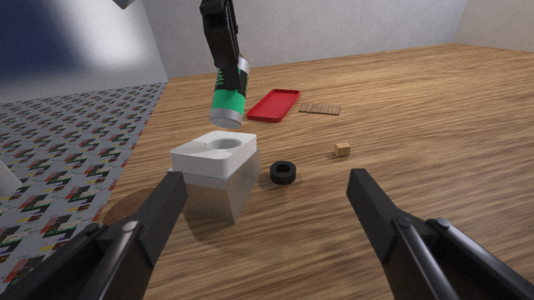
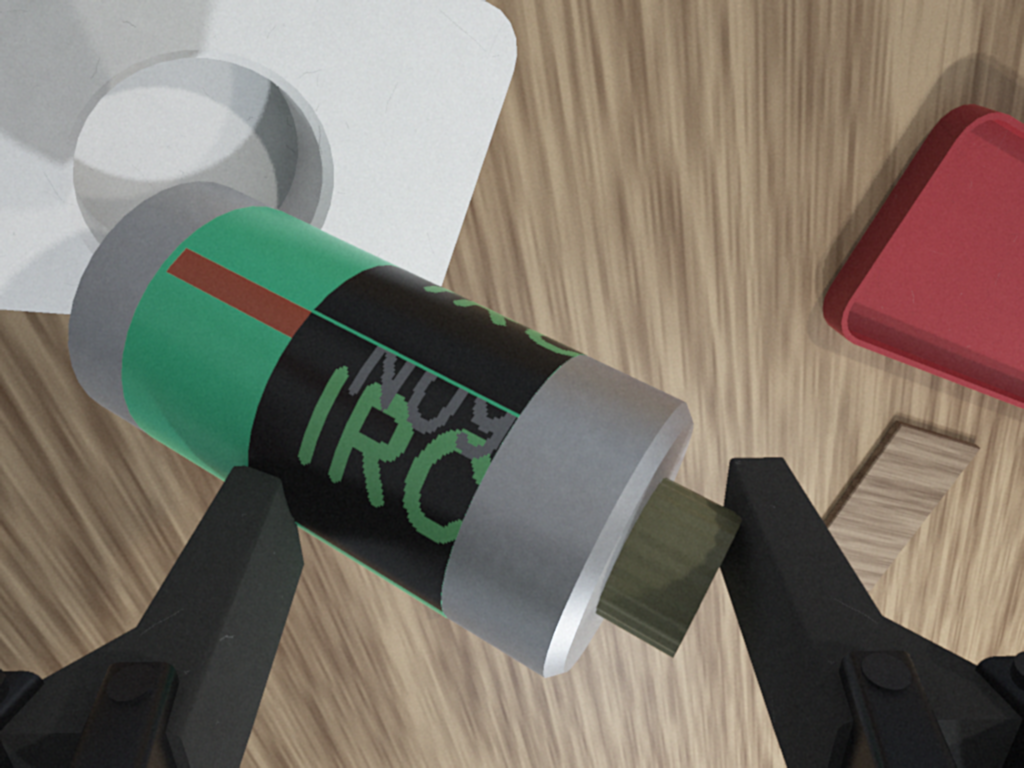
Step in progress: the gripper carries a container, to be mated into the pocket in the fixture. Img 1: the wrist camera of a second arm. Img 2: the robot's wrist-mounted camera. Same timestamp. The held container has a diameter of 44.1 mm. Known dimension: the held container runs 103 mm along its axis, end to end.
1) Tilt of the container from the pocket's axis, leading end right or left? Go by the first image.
left
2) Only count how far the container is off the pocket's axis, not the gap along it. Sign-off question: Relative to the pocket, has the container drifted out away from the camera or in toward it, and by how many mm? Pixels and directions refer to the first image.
In toward the camera, 15.6 mm
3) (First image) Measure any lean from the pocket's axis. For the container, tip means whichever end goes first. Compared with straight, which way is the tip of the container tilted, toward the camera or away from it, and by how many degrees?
Toward the camera, 30°
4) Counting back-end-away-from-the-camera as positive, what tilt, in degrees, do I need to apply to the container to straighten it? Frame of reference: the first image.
-30 degrees
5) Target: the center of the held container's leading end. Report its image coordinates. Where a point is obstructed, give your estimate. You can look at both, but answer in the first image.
(225, 124)
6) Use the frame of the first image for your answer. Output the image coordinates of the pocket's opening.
(223, 143)
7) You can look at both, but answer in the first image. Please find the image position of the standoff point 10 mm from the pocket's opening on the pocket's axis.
(223, 136)
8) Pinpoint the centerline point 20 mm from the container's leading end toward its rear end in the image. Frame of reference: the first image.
(227, 110)
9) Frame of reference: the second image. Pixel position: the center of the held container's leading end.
(171, 297)
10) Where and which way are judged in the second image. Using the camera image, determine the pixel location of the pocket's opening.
(209, 185)
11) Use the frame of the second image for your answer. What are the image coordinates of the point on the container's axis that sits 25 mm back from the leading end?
(280, 355)
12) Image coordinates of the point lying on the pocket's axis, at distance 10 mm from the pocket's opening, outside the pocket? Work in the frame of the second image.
(220, 204)
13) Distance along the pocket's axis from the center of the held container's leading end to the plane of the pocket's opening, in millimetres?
31.6 mm
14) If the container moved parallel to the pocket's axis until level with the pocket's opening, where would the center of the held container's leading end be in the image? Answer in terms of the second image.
(139, 225)
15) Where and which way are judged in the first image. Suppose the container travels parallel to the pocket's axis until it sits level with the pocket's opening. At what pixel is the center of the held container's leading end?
(226, 146)
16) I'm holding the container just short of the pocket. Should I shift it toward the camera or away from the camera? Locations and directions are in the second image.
I should shift it toward the camera.
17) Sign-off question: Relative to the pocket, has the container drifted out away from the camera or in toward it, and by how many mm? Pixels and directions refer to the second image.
Out away from the camera, 2.1 mm
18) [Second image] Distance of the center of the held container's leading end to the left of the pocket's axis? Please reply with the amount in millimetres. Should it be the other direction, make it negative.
15.9
